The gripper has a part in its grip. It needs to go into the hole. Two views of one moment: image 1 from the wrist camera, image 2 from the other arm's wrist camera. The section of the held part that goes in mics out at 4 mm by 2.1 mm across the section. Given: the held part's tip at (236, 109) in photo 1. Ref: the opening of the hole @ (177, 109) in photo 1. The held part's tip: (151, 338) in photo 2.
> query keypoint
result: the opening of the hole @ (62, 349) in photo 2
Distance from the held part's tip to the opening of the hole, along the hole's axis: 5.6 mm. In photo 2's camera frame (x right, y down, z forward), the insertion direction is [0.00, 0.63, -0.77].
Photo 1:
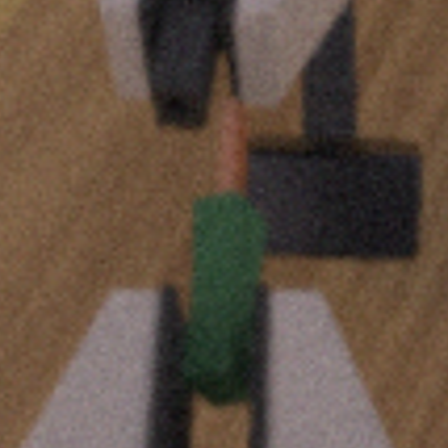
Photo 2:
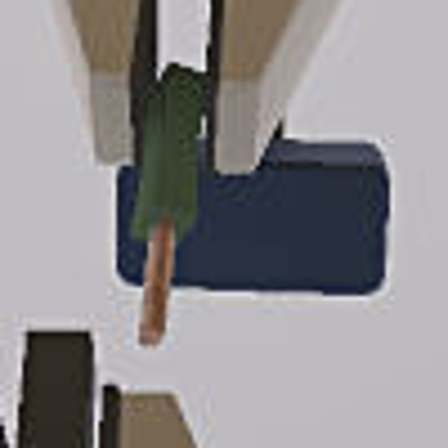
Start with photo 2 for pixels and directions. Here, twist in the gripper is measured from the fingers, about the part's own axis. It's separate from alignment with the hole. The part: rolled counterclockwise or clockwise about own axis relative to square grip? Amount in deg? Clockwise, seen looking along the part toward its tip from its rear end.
Can't tell exactly from this view: somewhere between 5.0° counterclockwise and 48.0° counterclockwise. A closer look or another angle would help.

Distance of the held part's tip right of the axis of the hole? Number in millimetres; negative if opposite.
8.7

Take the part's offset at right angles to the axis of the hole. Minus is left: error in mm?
8.7 mm

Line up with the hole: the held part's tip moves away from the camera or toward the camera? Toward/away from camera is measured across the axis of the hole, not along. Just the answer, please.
Toward

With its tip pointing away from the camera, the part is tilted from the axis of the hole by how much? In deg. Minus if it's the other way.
3.8

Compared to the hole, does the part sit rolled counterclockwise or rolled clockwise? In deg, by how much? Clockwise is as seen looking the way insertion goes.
Can't tell exactly from this view: somewhere between 1.0° clockwise and 42.0° counterclockwise. A closer look or another angle would help.
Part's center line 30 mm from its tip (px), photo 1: (223, 347)
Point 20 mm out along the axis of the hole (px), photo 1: (148, 241)
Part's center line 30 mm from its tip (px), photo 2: (174, 115)
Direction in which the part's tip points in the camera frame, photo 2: [-0.08, 0.68, -0.73]
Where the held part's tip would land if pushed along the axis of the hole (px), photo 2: (150, 385)
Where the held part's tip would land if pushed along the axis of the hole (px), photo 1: (242, 73)
